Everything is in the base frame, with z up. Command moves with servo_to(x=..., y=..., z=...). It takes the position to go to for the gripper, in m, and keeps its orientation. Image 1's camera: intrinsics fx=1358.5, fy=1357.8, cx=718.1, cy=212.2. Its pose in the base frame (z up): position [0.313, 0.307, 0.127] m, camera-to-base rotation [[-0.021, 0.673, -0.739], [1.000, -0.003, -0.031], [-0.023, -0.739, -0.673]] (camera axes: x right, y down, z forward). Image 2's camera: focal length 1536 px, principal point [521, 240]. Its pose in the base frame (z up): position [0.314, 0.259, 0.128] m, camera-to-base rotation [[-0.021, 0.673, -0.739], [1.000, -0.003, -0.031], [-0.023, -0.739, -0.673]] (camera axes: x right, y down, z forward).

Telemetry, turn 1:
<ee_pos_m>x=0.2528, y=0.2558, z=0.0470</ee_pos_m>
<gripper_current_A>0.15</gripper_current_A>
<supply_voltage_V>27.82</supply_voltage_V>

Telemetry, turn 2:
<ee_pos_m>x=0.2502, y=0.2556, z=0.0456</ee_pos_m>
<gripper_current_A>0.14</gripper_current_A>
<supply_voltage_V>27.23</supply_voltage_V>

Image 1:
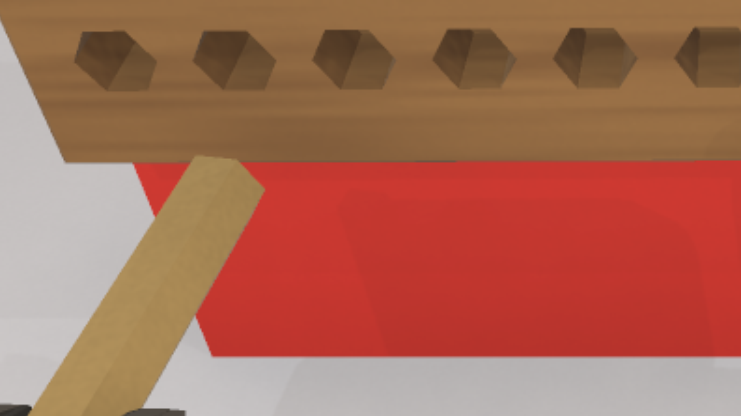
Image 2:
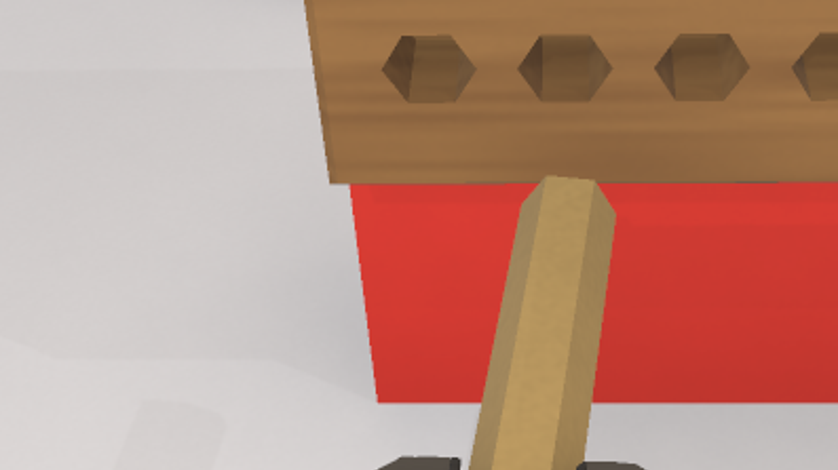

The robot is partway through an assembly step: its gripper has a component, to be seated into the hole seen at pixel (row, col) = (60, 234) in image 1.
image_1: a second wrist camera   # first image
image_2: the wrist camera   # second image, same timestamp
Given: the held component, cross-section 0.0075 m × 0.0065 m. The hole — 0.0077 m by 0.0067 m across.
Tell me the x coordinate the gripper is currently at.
0.2502
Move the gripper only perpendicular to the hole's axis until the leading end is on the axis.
servo_to(x=0.2502, y=0.2553, z=0.0520)
